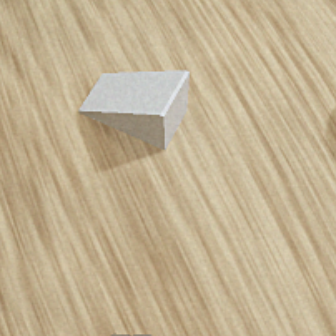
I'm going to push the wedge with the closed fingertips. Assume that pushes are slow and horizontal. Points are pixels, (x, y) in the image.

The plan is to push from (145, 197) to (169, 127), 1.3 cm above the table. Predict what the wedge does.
It slides, and turns counterclockwise by about 20° (seen from above).
